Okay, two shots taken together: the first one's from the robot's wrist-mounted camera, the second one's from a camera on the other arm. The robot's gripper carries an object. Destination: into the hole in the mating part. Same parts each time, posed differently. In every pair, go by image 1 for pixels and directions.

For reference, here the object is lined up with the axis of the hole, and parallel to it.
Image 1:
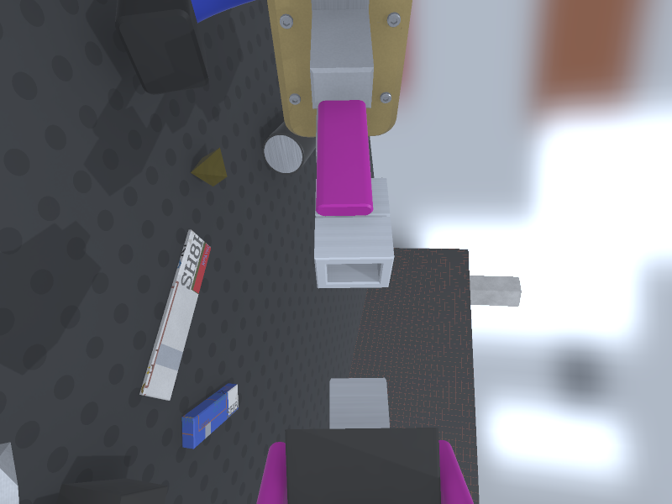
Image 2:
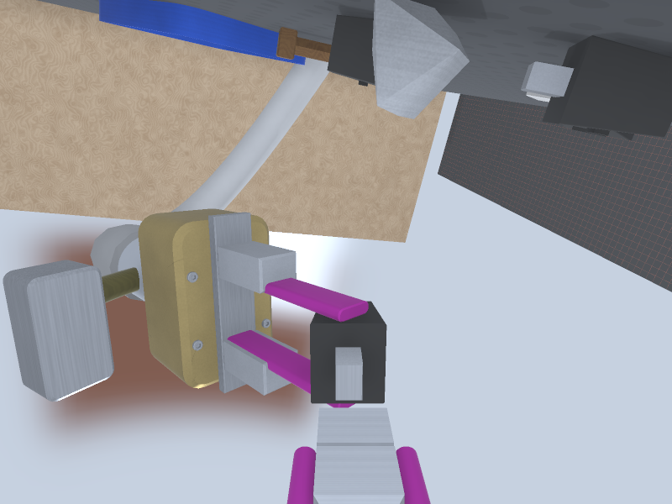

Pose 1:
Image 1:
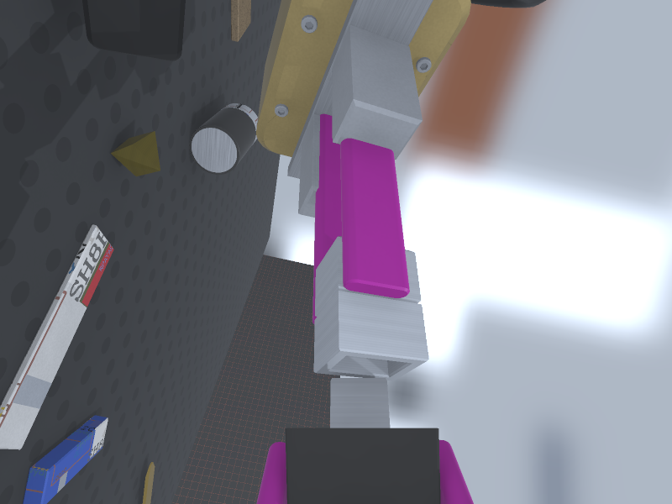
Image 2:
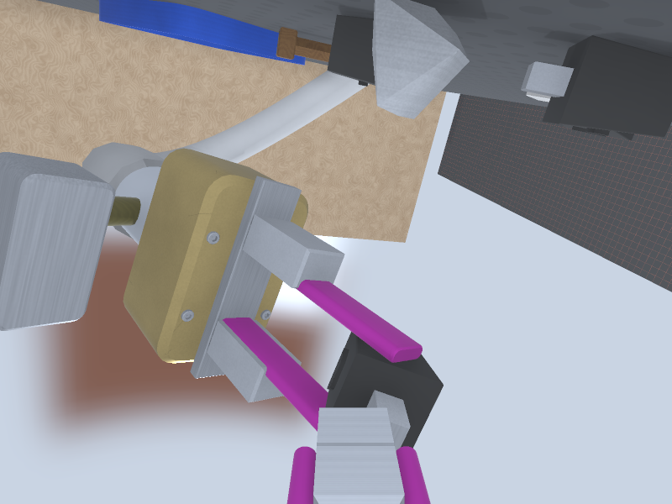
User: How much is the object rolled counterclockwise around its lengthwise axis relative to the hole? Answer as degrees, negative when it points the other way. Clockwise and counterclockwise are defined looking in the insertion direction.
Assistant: 21
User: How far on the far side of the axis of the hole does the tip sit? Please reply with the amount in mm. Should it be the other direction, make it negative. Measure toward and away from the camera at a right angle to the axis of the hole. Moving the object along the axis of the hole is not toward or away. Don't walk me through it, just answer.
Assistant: 8
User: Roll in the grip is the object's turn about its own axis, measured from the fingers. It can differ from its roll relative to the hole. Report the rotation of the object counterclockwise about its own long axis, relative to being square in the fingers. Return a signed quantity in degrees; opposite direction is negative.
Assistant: 0

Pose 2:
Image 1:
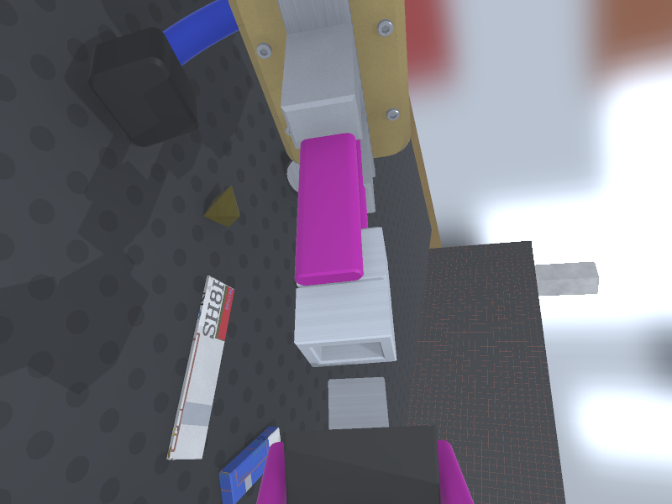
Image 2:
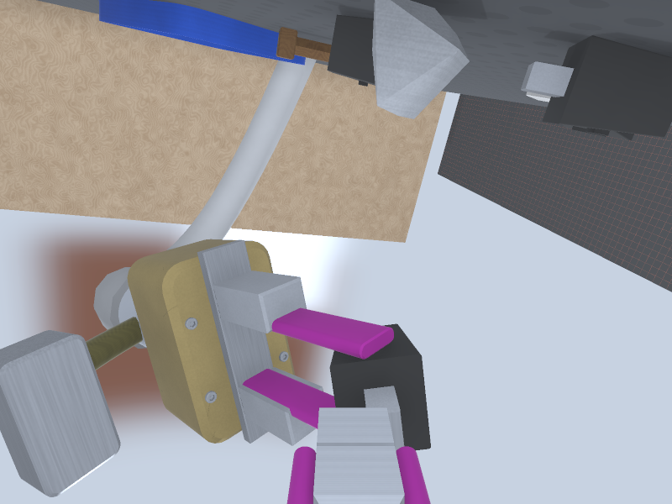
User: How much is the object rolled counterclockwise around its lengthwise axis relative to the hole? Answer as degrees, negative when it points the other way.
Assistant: -8
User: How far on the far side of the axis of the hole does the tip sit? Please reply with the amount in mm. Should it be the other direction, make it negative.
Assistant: 9
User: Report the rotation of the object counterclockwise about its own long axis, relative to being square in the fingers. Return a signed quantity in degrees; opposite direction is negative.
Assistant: 2

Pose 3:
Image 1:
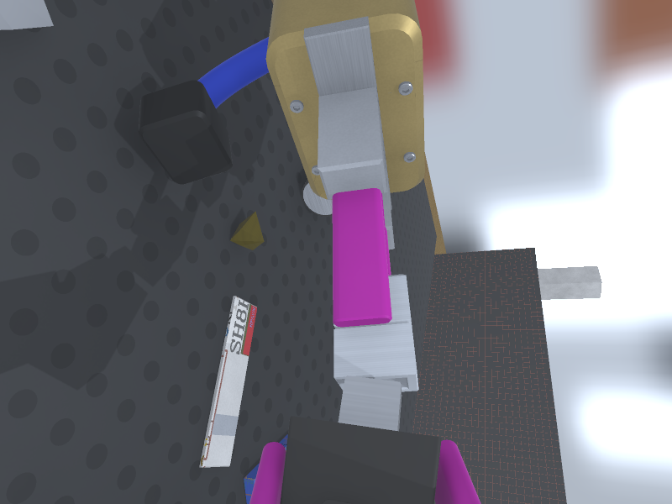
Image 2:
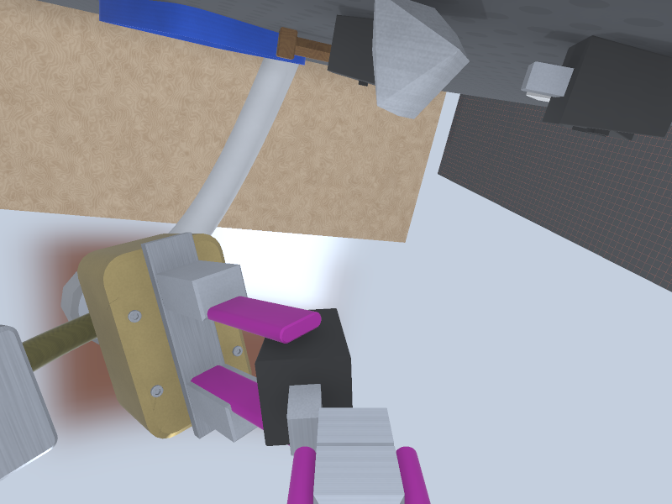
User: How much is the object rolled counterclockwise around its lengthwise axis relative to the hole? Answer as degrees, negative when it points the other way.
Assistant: -2
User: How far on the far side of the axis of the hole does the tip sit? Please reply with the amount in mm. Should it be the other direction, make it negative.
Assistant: -12
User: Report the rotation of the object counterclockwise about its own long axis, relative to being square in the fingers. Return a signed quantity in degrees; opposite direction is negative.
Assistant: 8
